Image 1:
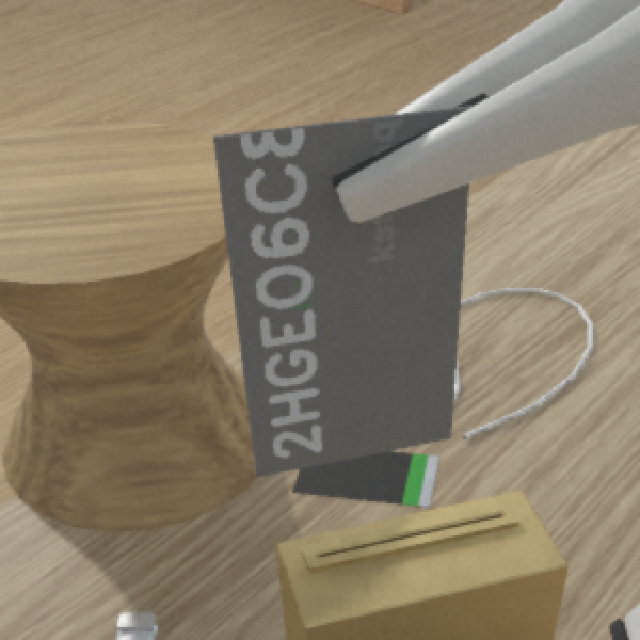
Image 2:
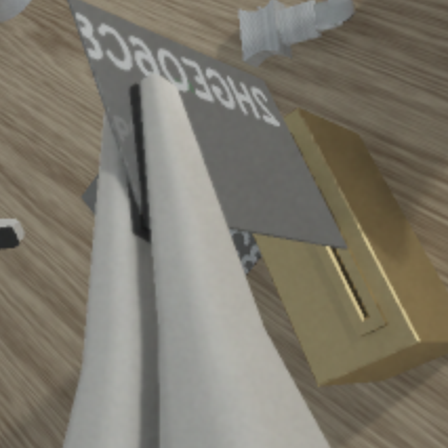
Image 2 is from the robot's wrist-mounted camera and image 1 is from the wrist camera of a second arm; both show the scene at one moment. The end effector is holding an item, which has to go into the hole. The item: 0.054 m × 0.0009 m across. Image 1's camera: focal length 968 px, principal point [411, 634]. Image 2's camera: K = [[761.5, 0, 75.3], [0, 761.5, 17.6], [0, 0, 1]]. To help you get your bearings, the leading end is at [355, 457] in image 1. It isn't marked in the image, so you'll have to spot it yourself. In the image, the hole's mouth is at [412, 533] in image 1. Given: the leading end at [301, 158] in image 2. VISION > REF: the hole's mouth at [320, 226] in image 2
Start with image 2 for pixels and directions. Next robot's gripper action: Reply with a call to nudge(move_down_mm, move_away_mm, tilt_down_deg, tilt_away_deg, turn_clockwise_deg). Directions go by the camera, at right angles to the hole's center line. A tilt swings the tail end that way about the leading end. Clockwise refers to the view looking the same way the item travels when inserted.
nudge(17.2, 0.3, 0, 0, 0)
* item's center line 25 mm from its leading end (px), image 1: [353, 378]
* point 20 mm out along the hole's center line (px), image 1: [414, 478]
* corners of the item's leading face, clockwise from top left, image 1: [261, 474], [445, 438], [446, 440], [262, 477]
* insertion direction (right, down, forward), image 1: [-0.02, 0.65, 0.76]
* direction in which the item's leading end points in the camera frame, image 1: [-0.03, 0.64, 0.77]
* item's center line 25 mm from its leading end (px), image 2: [255, 143]
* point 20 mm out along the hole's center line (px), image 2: [288, 219]
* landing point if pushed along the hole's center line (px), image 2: [334, 170]
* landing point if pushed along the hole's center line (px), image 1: [357, 515]
